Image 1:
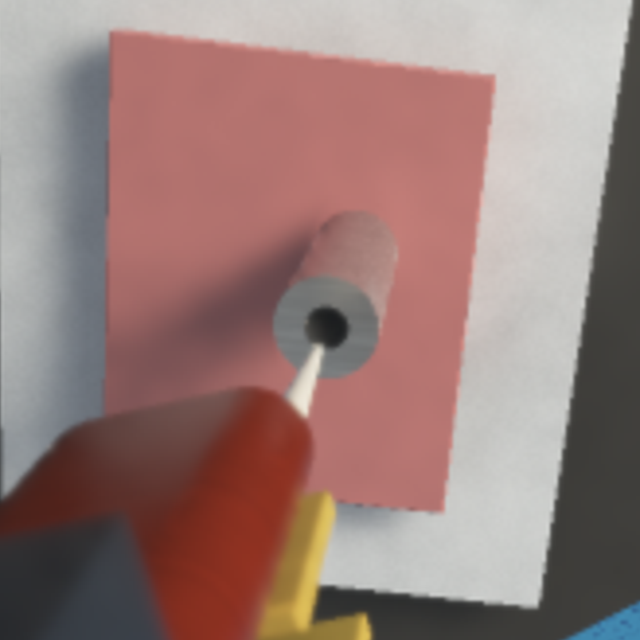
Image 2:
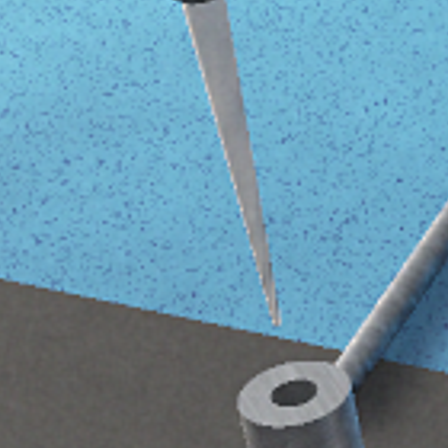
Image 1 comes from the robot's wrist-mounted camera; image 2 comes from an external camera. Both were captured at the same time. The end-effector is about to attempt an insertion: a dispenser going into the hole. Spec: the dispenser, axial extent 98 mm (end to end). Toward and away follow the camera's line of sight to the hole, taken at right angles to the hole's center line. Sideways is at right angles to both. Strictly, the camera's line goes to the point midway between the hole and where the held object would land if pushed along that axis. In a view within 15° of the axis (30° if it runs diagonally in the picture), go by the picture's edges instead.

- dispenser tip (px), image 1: [318, 348]
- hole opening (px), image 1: [326, 328]
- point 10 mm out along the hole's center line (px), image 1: [319, 346]
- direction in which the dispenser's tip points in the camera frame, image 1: [0.01, -0.37, 0.93]
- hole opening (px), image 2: [294, 393]
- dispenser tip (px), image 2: [277, 323]
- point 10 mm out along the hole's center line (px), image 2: [280, 332]
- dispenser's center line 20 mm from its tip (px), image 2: [248, 198]
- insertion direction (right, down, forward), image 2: [0.11, 0.86, 0.50]
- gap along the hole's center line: 11.5 mm
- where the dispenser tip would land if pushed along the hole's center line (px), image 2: [293, 393]
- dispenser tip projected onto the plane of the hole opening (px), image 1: [326, 327]
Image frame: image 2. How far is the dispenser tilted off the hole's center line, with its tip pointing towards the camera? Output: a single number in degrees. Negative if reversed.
-0.6
